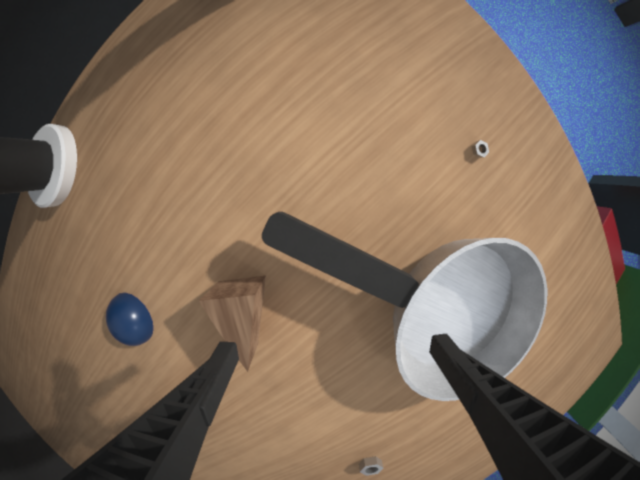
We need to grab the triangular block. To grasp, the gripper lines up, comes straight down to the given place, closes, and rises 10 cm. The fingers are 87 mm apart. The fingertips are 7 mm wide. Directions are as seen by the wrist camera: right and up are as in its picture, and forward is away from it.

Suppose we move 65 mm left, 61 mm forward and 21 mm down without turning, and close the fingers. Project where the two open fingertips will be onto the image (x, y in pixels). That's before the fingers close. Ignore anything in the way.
(180, 337) and (298, 343)

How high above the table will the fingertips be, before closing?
49 mm

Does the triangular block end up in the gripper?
No.
